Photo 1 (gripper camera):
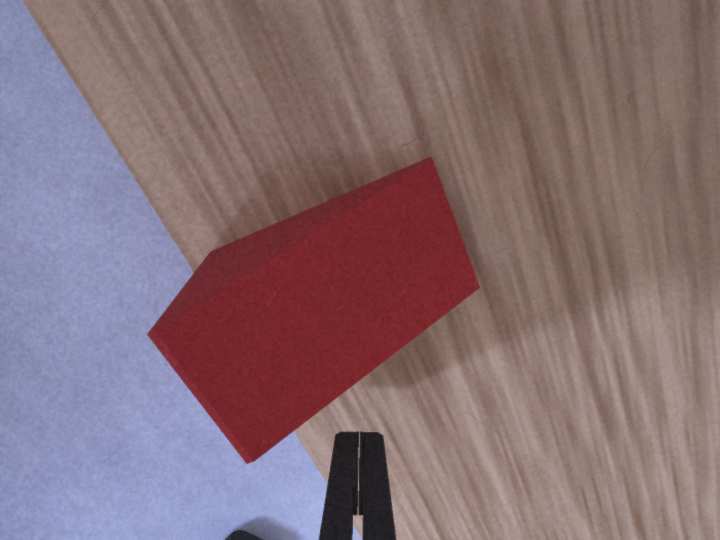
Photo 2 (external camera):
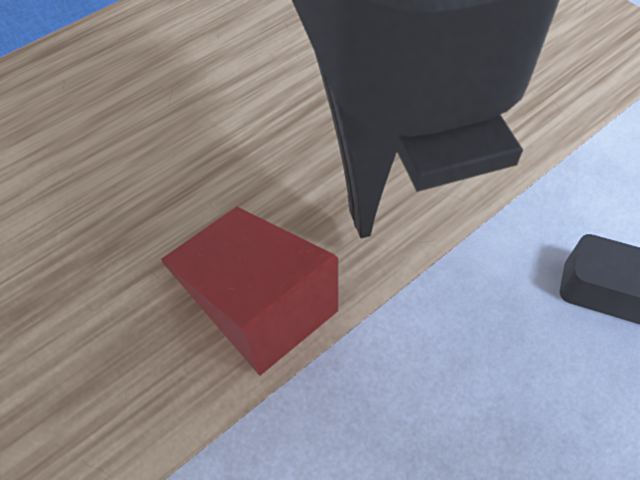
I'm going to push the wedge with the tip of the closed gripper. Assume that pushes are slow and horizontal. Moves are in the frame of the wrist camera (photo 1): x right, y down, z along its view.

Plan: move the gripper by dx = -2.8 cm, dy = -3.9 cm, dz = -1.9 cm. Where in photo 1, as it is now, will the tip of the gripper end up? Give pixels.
(255, 314)

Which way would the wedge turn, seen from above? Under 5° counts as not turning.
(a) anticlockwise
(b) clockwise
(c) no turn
b

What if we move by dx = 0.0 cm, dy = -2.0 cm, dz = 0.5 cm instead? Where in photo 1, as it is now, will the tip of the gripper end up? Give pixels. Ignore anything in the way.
(359, 368)

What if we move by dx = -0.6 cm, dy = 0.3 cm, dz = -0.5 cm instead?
(338, 452)
